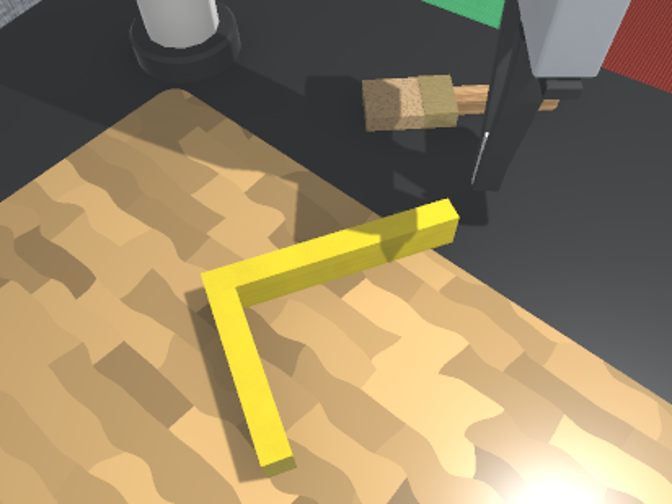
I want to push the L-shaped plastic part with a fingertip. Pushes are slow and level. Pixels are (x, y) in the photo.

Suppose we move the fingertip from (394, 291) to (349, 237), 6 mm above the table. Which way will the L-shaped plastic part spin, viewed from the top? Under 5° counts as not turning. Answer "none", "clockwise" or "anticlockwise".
anticlockwise
